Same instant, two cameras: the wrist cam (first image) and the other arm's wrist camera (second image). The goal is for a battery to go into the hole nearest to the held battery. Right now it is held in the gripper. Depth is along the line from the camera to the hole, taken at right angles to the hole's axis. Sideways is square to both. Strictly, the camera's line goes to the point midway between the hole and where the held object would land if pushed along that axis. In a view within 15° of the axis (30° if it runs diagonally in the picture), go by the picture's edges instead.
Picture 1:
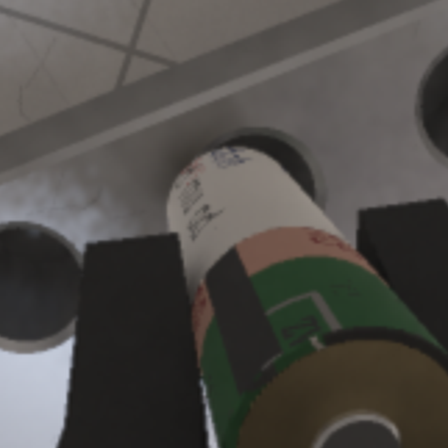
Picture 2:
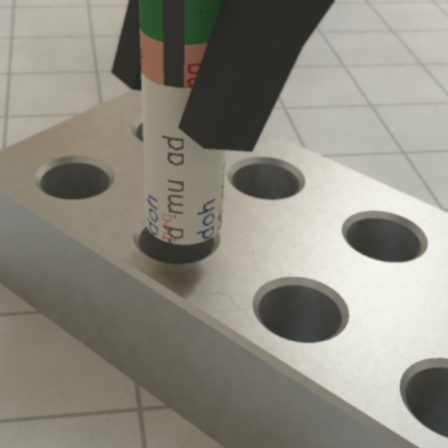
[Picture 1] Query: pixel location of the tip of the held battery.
(232, 211)
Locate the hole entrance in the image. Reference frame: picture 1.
(254, 199)
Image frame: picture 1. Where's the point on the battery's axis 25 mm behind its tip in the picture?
(262, 268)
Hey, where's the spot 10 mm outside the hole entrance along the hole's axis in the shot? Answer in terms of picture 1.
(264, 219)
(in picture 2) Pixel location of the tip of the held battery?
(184, 221)
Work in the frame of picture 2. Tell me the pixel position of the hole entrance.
(176, 236)
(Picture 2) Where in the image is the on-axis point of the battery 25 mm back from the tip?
(184, 130)
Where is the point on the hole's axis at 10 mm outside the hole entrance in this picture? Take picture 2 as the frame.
(178, 203)
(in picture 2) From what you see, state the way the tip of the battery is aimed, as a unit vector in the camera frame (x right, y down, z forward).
[-0.01, 0.78, 0.63]
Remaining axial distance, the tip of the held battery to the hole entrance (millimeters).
7.4 mm
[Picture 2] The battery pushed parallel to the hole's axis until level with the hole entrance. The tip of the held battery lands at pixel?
(182, 246)
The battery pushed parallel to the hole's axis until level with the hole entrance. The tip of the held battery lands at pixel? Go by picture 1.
(226, 196)
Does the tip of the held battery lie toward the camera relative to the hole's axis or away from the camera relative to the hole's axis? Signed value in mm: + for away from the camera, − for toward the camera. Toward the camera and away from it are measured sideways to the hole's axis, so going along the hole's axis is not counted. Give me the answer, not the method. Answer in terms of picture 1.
-2.1
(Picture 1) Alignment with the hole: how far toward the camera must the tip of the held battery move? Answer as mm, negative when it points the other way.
-2.1
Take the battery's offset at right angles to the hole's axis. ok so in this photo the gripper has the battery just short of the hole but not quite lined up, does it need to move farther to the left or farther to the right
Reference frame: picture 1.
farther to the right
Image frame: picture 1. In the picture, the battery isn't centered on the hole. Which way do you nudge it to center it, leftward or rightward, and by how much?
Rightward, 3.6 mm
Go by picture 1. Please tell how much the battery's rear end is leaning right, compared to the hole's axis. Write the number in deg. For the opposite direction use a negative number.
+1
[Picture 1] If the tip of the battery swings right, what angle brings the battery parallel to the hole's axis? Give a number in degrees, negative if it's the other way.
+1
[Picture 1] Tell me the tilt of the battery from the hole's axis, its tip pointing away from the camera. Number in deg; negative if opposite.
+2
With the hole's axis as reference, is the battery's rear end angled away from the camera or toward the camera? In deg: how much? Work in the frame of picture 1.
2° toward
